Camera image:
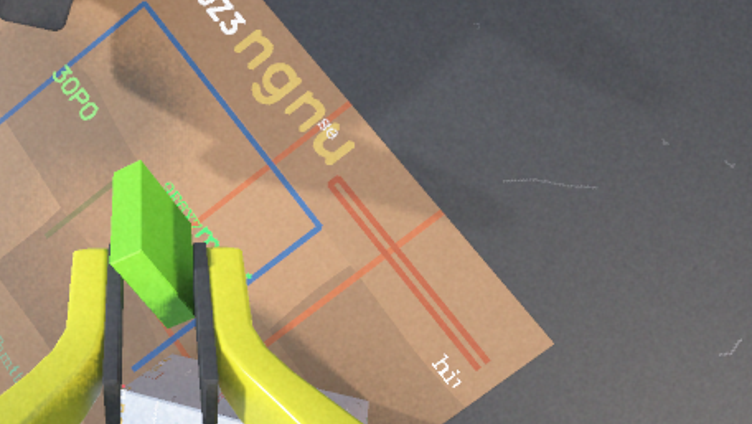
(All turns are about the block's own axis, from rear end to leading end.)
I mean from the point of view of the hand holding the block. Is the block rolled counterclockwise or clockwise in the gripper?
counterclockwise
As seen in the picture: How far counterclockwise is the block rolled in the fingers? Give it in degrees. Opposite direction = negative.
30
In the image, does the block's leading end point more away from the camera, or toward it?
away
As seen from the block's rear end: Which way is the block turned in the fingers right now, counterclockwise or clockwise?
counterclockwise
